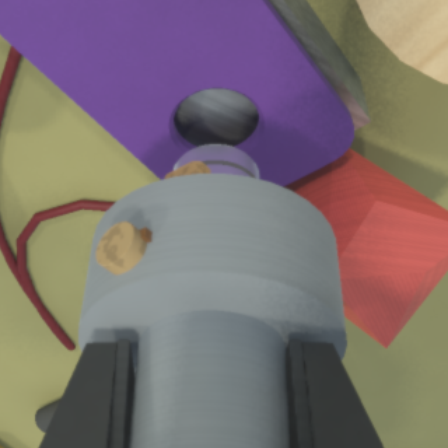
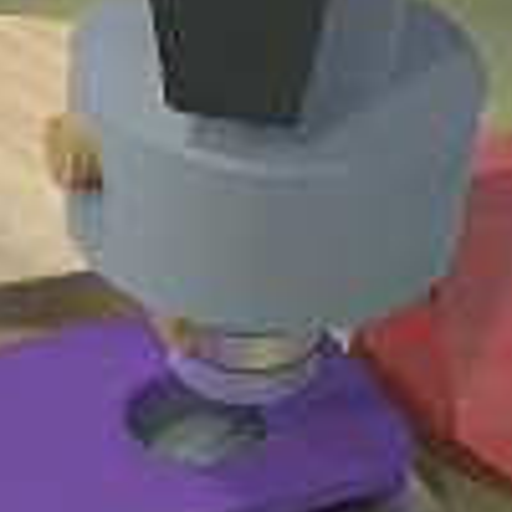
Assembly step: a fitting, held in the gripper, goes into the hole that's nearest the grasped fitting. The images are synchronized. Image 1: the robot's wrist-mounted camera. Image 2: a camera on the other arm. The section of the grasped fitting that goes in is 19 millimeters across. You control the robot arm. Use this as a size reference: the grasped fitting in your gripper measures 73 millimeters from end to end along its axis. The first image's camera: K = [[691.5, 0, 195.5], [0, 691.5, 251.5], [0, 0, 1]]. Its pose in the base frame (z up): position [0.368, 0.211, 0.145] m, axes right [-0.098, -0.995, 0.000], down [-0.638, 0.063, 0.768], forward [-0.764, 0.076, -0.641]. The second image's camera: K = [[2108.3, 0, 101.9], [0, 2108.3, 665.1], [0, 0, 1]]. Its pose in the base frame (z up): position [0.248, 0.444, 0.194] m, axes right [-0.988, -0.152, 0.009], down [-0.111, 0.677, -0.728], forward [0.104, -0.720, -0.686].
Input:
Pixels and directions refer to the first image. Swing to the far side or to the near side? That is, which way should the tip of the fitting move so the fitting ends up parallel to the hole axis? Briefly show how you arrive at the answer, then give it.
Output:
If it were straight, the fitting would be seen about 44° from end-on
It's seen about 46° from end-on
Its tail end leans 46 - 44 = 2° to the far side, so its tip points to the near side
Answer: Far side
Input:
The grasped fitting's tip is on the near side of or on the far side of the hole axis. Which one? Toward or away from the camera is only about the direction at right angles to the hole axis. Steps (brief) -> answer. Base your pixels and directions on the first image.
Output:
The first image: tip at (215, 174), hole at (216, 127)
The second image: tip at (242, 361), hole at (199, 413)
Let g be the gap along the axis, d the offset away from the first image's camera, and s the offset to the right in the first image
s ≈ -0.4 mm
In the first image it looks 10.2 mm out along the axis: 0.64 g + 0.77 d = 10.2
In the second image it looks 6.9 mm out along the axis: 0.8 g - 0.09 d + 0.59 s = 6.9
Solving: g = 9.5 mm, d = 5.3 mm
Answer: Far side
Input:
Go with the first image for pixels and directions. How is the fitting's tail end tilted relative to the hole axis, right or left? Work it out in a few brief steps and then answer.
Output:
Tip at (215, 174)
50 mm back along its center line: (210, 381)
If it were straight, that would be at (221, 375)
The difference has a component of 10.7 px left
At about 5.74 px/mm, that's 10.7 / 5.74 = 1.9 mm
Its tail end leans asin(1.9 / 50) = 2° that way, so its tip points right
Answer: Left
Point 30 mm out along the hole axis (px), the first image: (219, 227)
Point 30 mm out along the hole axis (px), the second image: (209, 217)
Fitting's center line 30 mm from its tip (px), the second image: (266, 161)
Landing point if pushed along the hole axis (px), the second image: (238, 420)
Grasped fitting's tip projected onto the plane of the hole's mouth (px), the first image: (215, 145)
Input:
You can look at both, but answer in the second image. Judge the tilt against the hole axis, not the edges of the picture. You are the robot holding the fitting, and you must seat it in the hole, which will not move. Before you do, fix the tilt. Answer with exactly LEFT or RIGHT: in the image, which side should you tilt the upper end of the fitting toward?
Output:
LEFT
